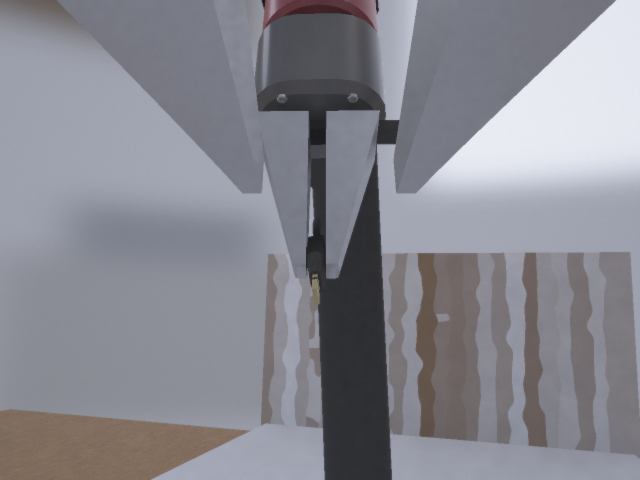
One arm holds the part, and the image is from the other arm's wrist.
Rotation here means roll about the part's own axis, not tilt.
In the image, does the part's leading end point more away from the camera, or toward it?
Toward
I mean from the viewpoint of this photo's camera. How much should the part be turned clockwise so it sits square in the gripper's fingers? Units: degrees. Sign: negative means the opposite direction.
6.6
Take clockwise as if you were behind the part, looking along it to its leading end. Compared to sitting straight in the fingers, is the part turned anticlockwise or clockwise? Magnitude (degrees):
6.6° clockwise
